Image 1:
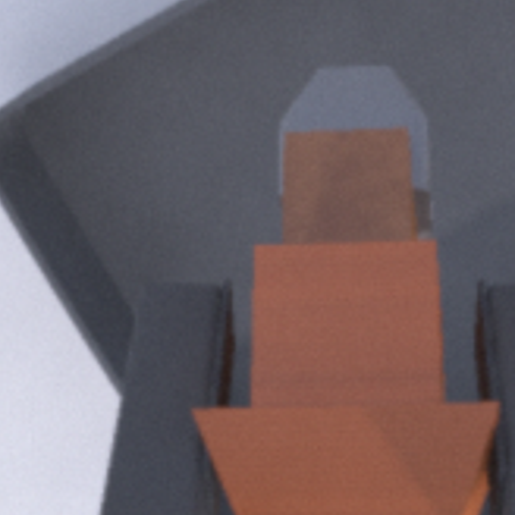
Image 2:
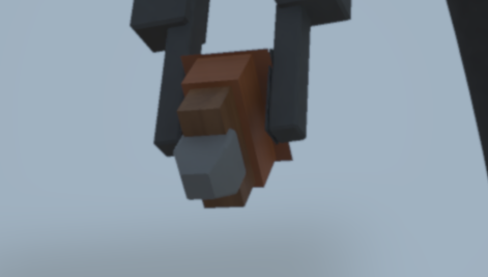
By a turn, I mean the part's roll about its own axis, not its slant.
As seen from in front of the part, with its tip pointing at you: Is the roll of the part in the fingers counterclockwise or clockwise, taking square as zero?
clockwise
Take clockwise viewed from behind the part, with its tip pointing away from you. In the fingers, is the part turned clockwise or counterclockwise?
counterclockwise
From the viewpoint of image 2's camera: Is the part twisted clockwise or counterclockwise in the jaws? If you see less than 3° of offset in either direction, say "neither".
clockwise
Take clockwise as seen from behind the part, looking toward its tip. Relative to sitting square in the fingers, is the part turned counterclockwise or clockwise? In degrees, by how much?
counterclockwise, 4°
